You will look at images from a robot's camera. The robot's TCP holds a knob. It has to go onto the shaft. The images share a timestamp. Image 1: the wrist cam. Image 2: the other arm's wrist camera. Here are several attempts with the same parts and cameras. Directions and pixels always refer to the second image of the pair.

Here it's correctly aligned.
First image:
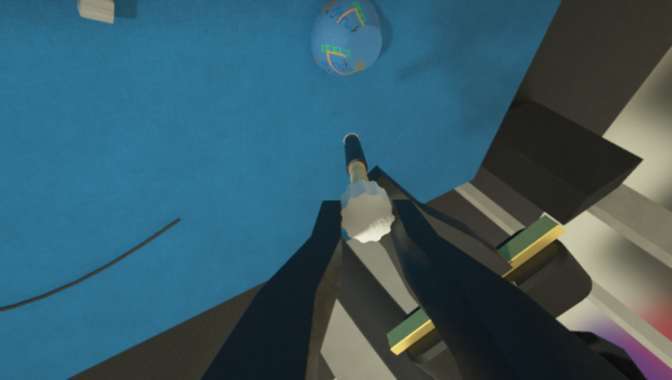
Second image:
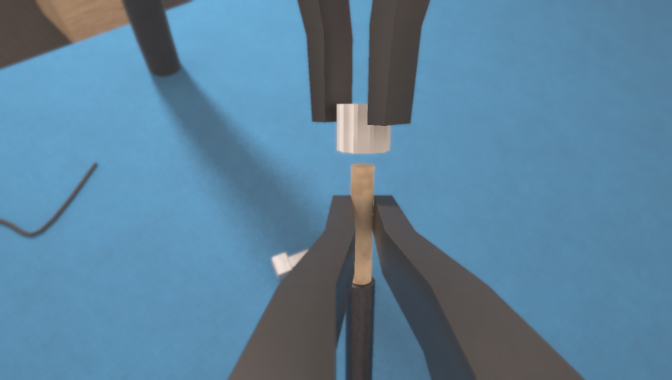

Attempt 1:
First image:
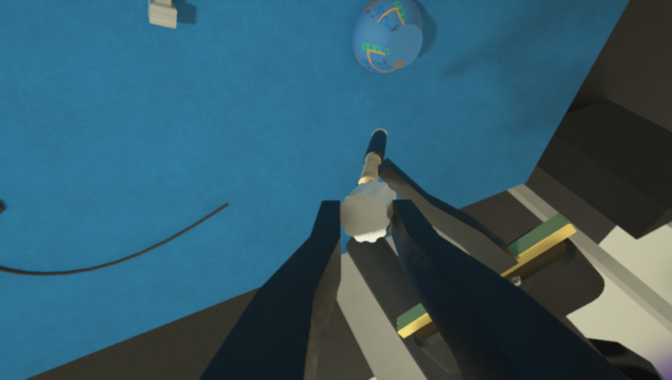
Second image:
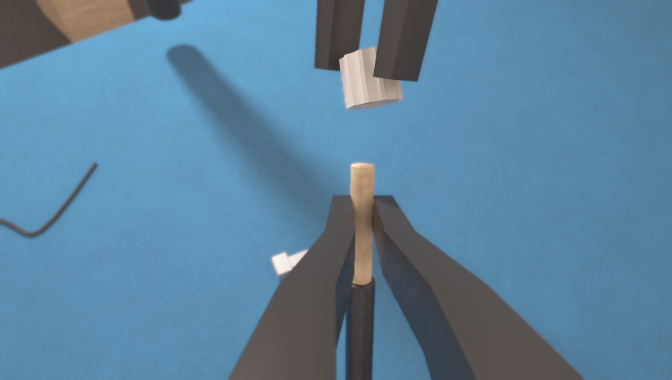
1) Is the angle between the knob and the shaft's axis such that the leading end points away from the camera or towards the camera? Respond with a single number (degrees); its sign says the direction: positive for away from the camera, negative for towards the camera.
-6.9

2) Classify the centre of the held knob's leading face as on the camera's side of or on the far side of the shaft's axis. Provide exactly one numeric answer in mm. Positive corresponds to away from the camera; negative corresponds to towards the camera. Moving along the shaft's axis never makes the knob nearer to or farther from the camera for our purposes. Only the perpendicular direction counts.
-3

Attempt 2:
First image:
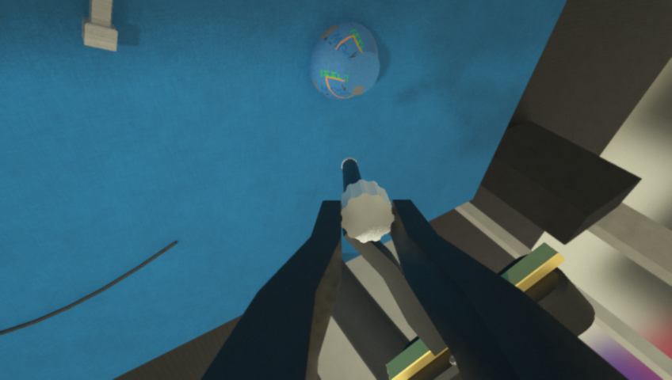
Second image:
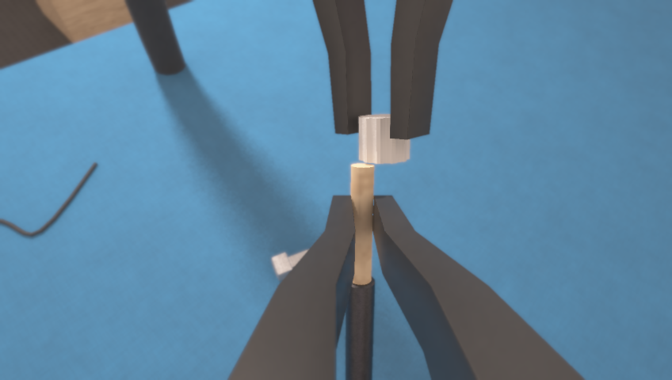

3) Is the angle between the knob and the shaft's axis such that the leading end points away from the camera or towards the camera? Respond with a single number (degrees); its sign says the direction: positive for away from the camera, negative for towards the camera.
2.4

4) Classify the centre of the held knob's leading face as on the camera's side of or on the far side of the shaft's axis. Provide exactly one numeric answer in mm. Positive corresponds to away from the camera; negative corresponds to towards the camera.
7

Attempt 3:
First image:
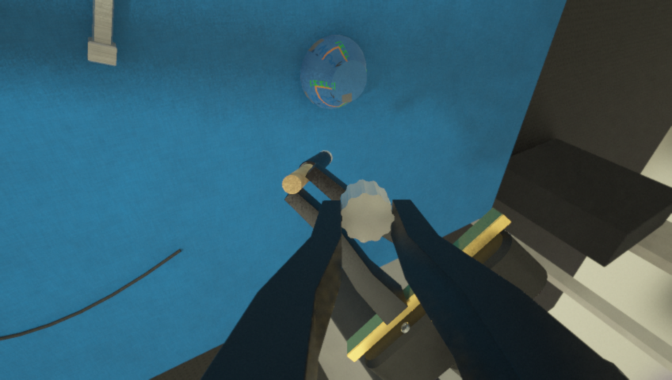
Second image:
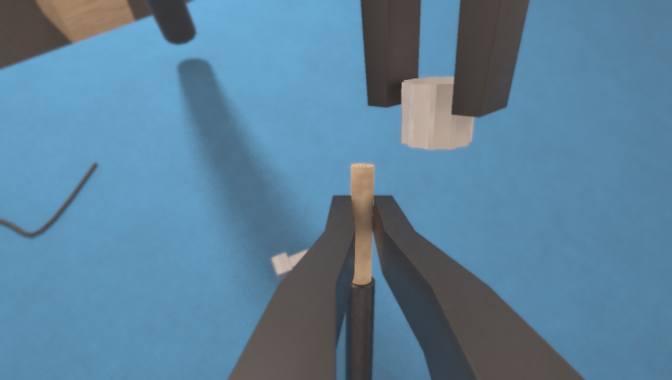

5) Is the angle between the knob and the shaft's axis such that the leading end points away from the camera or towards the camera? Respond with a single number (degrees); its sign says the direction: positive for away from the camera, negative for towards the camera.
8.9

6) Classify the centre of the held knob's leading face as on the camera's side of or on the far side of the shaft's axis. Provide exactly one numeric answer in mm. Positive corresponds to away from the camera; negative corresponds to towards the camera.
-22

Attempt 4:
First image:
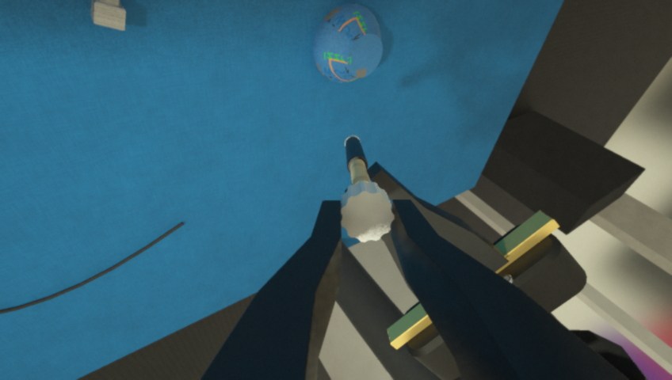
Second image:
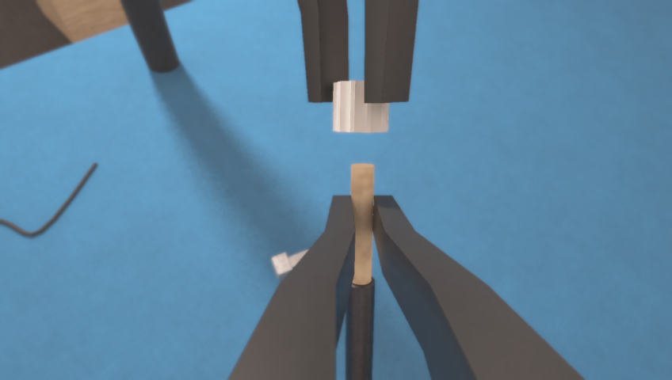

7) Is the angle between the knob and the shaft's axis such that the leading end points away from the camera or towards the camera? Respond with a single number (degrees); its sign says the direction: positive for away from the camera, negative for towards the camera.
-2.0

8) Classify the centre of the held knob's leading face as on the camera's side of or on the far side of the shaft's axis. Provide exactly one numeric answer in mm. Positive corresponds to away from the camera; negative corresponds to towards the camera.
-1

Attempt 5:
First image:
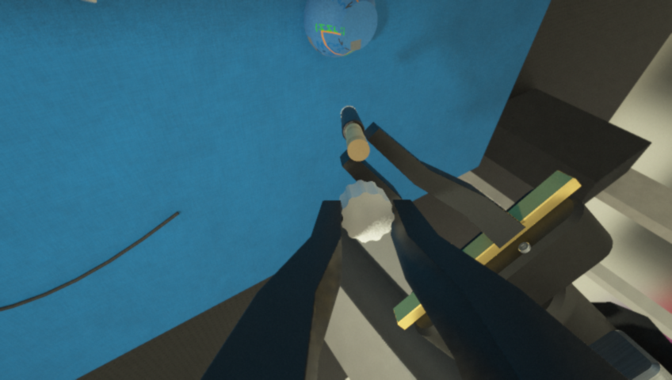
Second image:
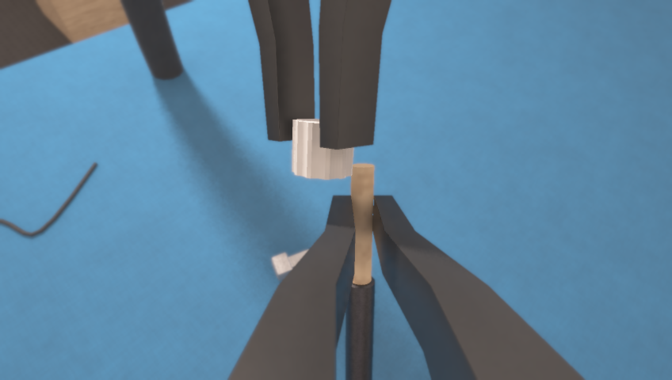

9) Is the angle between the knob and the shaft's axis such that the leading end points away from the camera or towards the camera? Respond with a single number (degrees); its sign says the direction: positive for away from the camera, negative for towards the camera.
0.8

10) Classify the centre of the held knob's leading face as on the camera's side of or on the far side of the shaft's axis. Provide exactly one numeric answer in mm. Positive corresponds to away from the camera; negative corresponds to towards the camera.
-15
